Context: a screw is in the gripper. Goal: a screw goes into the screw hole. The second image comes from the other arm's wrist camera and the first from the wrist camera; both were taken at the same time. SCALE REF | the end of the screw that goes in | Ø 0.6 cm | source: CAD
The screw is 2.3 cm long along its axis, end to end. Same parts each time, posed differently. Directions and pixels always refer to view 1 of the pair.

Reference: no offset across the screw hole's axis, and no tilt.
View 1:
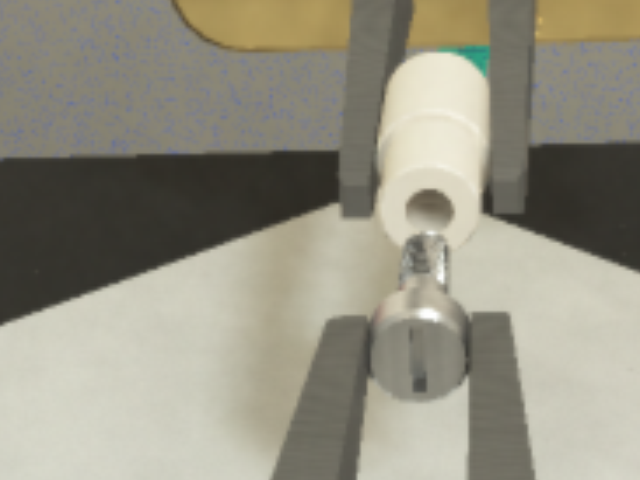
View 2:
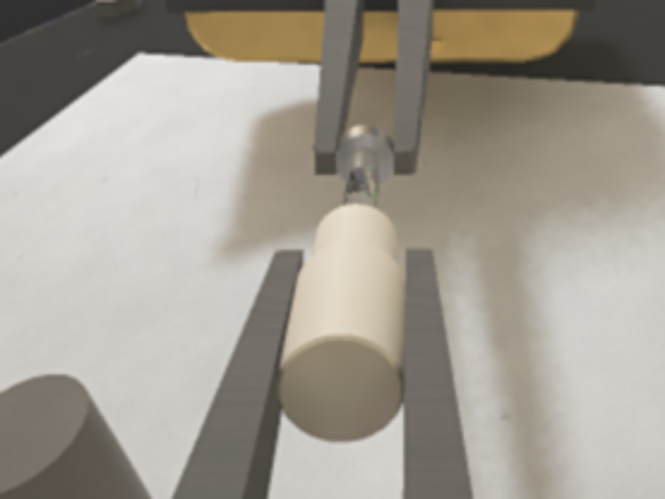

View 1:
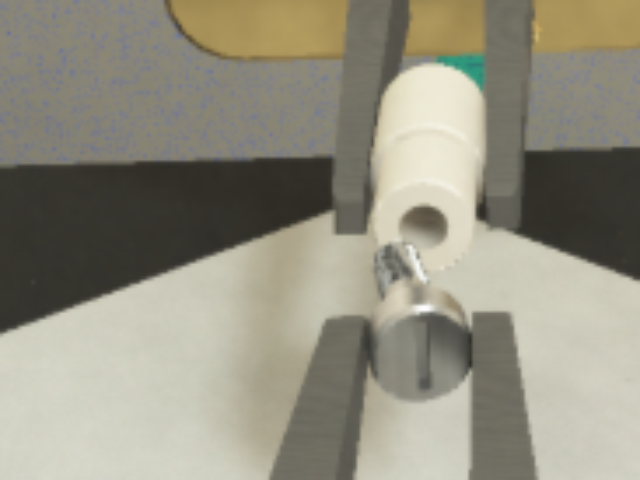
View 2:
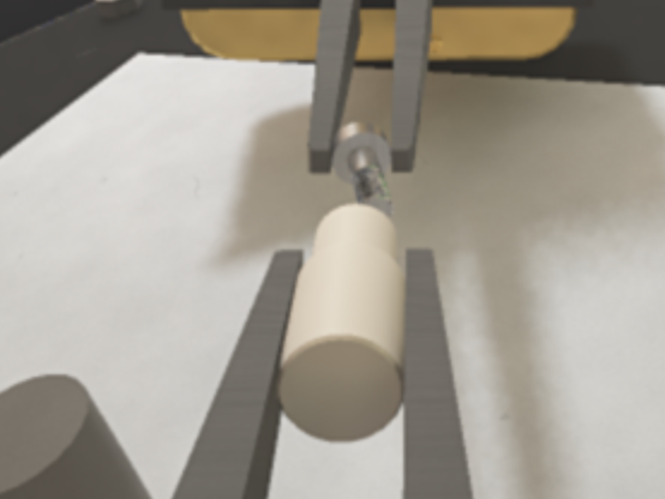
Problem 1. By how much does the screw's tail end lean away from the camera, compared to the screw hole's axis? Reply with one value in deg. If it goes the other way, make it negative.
-5
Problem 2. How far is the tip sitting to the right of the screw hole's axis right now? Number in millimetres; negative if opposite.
-3.0

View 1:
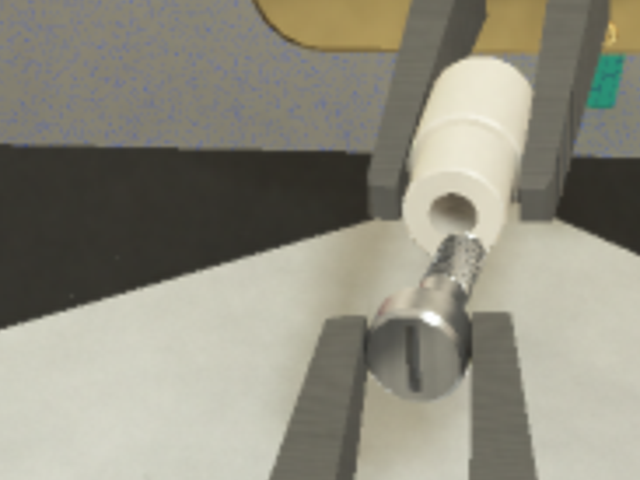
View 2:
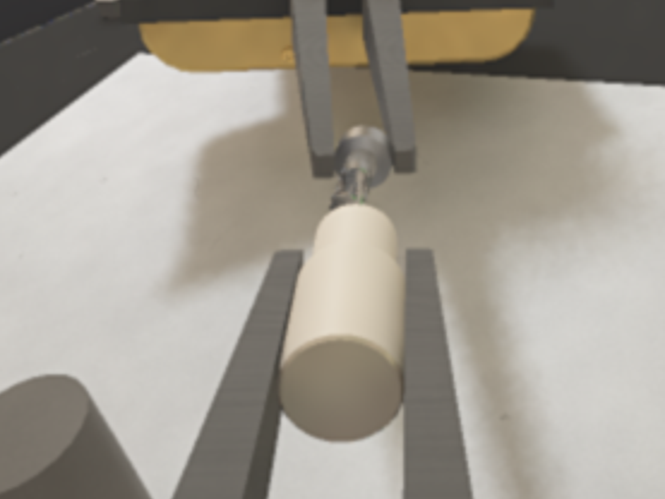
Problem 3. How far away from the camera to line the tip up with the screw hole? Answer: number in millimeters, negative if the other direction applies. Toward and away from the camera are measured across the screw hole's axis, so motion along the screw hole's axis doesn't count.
0.8
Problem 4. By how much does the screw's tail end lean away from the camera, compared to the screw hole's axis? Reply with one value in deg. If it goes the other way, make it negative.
2
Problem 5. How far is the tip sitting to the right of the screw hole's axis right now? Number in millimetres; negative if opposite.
2.3

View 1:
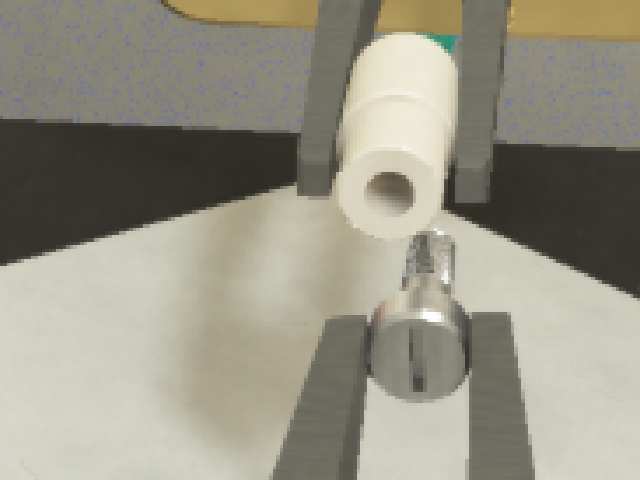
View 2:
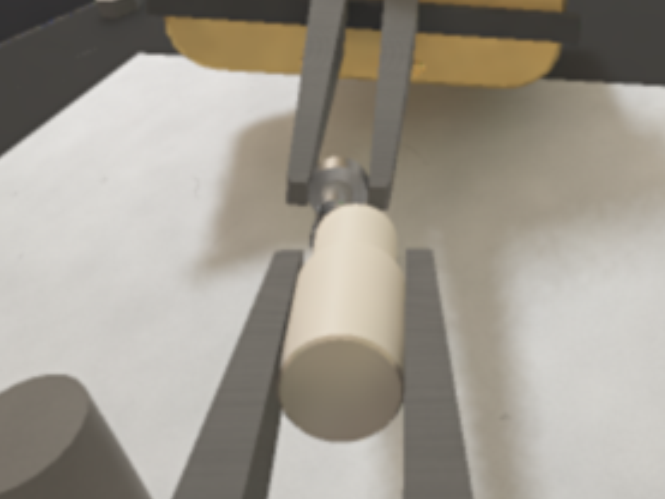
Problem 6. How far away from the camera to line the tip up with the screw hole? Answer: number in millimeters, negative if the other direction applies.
-3.9
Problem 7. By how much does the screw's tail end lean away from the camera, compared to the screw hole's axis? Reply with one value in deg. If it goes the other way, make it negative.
1
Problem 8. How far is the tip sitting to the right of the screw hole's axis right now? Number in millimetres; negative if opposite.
5.9
